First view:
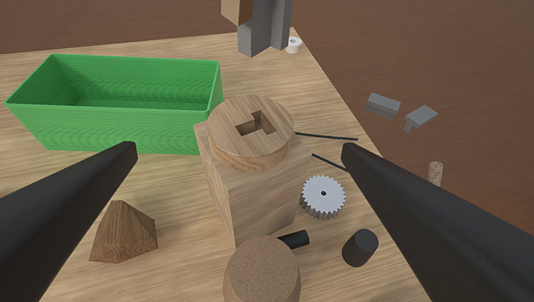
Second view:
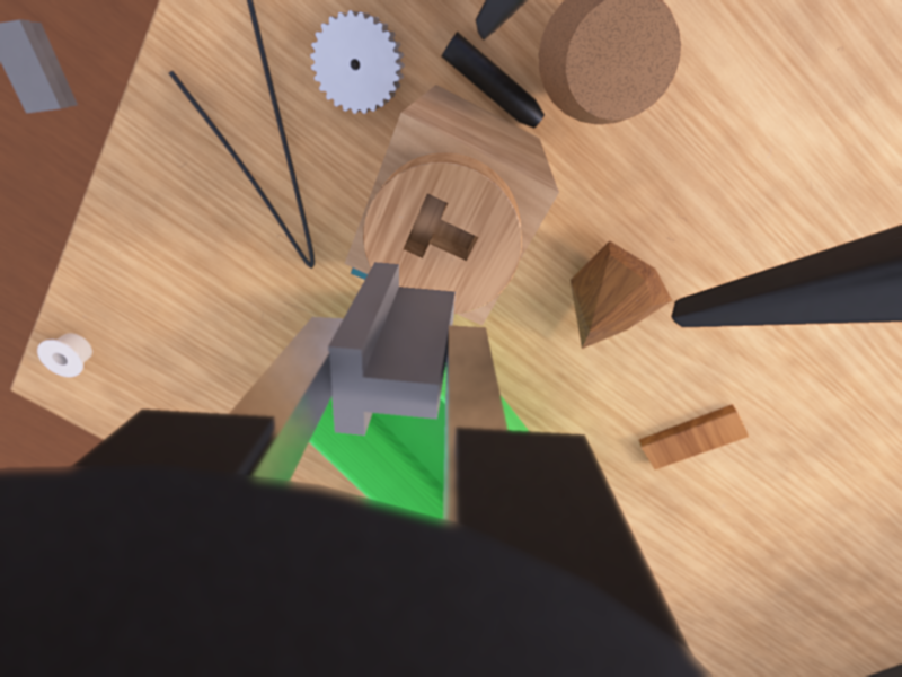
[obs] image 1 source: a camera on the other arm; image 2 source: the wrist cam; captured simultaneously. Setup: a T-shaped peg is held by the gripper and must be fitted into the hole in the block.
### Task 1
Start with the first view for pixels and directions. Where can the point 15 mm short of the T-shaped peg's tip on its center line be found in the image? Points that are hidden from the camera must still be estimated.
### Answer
(259, 19)

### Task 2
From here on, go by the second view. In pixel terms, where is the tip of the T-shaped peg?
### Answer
(414, 302)

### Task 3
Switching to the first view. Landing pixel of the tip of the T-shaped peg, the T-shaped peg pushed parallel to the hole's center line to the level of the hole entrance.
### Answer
(257, 124)

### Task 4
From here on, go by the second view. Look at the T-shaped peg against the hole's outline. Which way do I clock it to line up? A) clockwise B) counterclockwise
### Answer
A

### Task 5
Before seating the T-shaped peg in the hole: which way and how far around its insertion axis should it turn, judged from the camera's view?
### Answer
clockwise 21°

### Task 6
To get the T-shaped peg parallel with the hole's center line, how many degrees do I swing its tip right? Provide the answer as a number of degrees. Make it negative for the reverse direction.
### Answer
0

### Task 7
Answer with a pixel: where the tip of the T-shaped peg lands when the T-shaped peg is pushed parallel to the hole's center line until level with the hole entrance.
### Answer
(437, 232)

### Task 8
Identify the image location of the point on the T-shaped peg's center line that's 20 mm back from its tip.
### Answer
(403, 337)

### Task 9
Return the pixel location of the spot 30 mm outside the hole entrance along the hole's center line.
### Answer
(435, 265)

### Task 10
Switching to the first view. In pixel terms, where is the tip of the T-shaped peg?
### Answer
(258, 46)

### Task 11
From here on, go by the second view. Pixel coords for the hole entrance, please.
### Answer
(443, 235)

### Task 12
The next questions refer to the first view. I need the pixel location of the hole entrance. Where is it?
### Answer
(253, 125)

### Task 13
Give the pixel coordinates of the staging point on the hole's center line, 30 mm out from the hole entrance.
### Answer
(253, 92)

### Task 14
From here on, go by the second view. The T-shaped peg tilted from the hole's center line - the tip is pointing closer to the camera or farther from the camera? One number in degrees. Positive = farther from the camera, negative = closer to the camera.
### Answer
0
